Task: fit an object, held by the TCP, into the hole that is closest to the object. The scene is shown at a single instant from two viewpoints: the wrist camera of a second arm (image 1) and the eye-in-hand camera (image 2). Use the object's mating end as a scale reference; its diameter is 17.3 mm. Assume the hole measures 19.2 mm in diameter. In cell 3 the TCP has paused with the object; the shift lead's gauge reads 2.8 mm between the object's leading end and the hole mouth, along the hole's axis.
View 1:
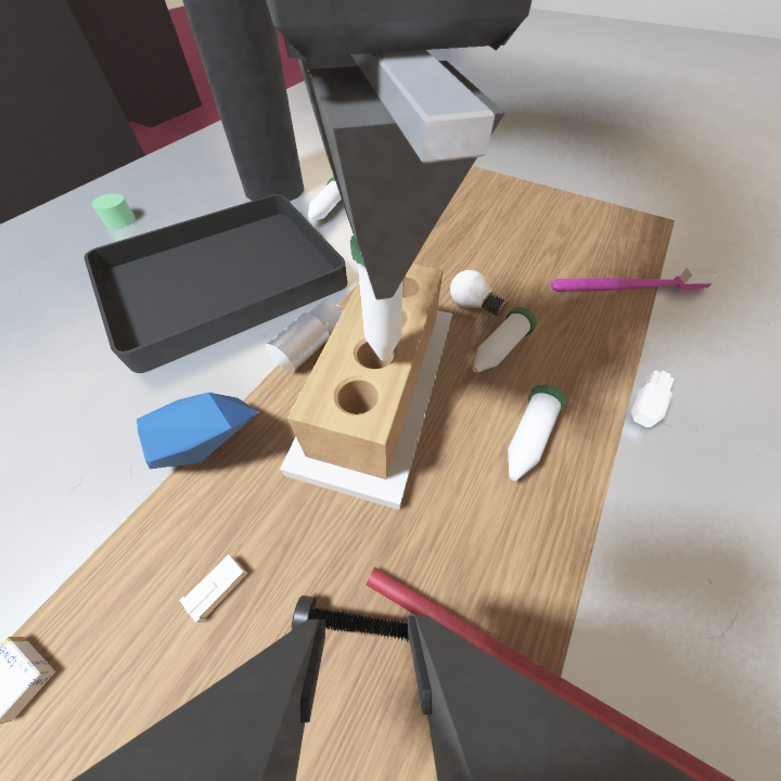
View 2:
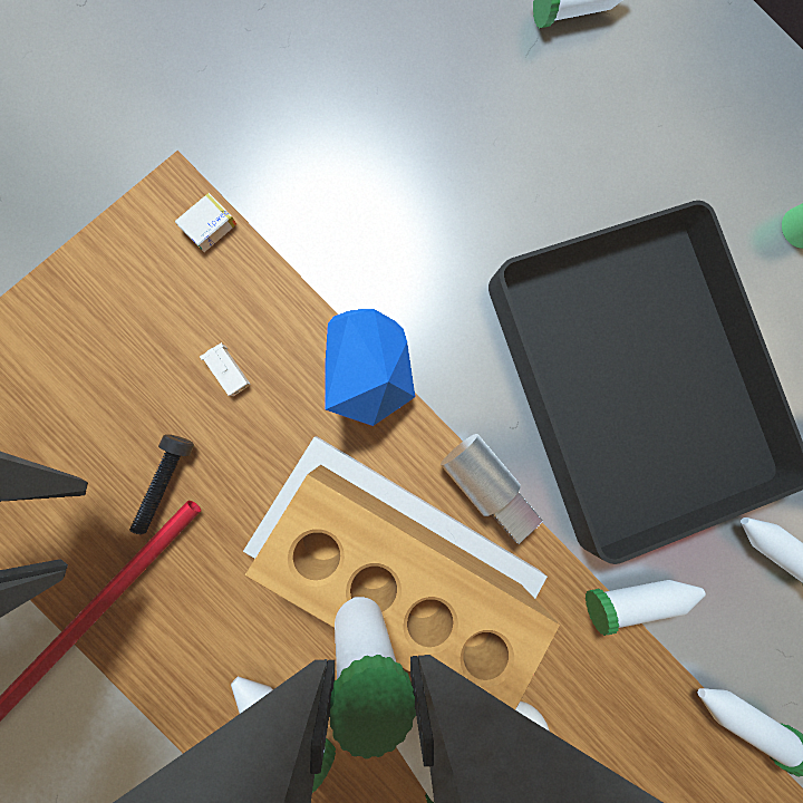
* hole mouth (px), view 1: [375, 352]
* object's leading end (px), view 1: [384, 357]
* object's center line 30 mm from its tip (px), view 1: [382, 308]
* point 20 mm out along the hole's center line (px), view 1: [374, 324]
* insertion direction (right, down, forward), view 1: [-0.01, 0.57, 0.82]
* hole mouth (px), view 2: [373, 591]
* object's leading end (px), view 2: [355, 602]
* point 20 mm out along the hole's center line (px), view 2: [374, 614]
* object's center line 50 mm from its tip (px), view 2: [369, 684]
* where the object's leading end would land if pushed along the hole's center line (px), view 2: [356, 599]
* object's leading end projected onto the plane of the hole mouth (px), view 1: [384, 361]

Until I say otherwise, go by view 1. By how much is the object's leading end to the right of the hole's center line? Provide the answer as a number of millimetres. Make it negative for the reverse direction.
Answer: 4

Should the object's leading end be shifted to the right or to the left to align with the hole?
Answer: left

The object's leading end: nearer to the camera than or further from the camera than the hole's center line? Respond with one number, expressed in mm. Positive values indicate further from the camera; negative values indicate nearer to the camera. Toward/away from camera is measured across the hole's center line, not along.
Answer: -6

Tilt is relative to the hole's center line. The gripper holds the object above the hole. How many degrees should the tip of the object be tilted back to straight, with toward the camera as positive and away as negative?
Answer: -6°
